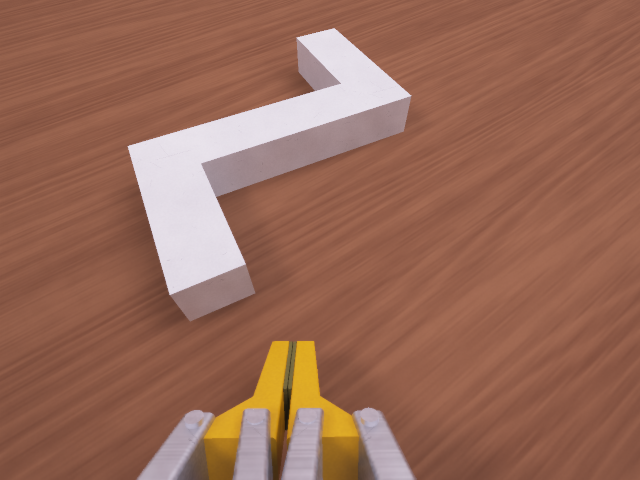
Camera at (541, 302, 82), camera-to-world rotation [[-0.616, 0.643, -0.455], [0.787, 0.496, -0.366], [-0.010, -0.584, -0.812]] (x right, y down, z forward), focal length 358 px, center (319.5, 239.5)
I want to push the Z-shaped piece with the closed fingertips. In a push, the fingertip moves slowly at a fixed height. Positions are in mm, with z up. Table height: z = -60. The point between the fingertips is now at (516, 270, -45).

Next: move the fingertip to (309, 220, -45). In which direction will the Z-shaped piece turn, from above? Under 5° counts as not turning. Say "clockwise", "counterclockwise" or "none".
none

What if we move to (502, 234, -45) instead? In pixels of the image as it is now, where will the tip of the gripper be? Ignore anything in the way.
(250, 277)

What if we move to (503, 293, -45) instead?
(371, 369)
